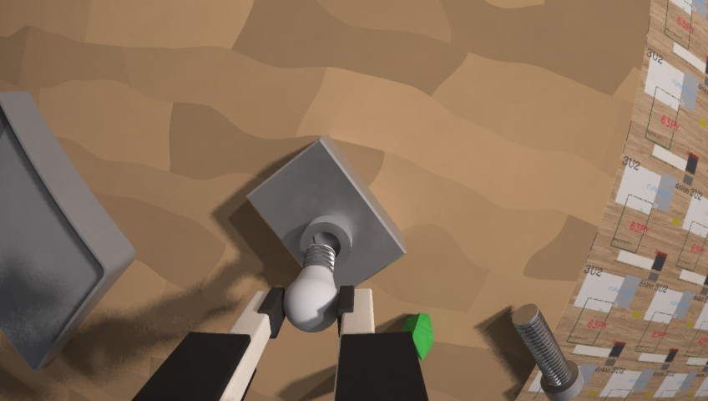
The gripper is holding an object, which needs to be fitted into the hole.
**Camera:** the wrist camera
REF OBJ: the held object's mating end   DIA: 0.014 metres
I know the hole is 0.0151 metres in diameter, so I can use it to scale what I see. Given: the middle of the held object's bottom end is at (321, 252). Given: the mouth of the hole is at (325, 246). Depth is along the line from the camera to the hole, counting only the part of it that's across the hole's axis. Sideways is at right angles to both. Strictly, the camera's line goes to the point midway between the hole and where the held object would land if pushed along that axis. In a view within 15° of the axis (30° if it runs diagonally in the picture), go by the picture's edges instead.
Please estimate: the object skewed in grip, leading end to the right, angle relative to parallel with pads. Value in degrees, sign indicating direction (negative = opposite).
4
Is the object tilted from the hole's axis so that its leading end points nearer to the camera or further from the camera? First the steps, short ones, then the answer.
If it were straight, the object would be seen about 22° from end-on
It's seen about 47° from end-on
Its tail end leans 47 - 22 = 25° further from the camera, so its leading end points nearer to the camera
Final answer: Nearer
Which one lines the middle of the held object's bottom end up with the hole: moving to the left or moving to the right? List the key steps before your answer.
Leading end at (321, 252), hole at (325, 246)
Gap along the axis ≈ 10.7 mm
Pushed straight in, it lands at (324, 245)
Its miss has a component of 1.6 px to the left
Scale that way ≈ 2.05 px/mm
Offset = 1.6 / 2.05 = 0.8 mm
Final answer: Right
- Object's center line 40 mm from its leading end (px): (308, 326)
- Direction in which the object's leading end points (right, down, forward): [0.07, -0.62, 0.78]
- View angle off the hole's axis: 21°
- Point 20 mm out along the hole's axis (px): (319, 261)
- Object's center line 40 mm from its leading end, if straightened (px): (306, 291)
